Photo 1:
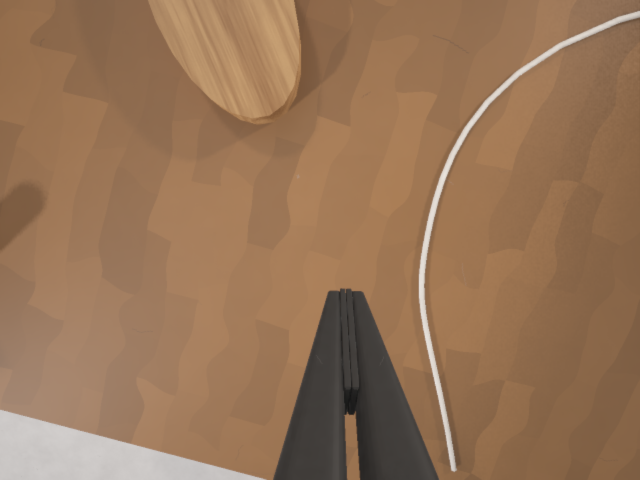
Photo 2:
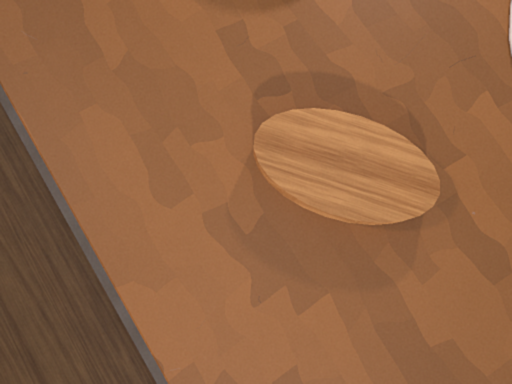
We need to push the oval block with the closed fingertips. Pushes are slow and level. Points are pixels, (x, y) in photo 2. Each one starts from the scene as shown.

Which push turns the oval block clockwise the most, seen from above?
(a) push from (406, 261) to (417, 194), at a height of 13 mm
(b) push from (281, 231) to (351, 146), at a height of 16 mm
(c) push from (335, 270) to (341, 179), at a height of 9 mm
(b)

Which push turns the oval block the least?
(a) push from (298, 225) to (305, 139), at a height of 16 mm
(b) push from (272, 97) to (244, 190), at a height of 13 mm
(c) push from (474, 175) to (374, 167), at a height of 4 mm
(c)

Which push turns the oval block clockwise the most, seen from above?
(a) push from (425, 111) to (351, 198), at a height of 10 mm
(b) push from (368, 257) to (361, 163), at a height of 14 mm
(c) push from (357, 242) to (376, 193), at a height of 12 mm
(a)
